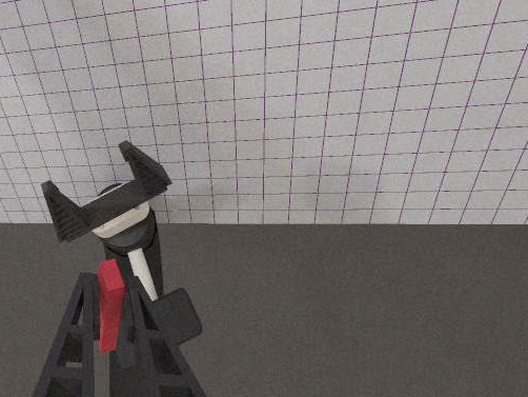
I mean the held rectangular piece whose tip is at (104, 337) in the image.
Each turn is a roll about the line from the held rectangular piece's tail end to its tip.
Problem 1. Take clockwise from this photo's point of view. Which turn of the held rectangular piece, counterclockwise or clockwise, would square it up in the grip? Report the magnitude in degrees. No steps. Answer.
clockwise, 17°

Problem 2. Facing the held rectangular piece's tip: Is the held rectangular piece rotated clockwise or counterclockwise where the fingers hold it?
clockwise
